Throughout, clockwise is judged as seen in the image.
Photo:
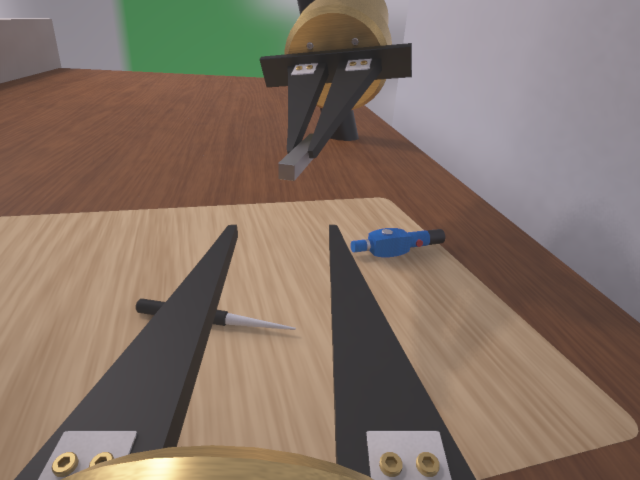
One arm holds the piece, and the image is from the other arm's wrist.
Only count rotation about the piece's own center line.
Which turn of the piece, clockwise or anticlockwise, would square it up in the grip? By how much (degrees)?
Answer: Anticlockwise, 9°
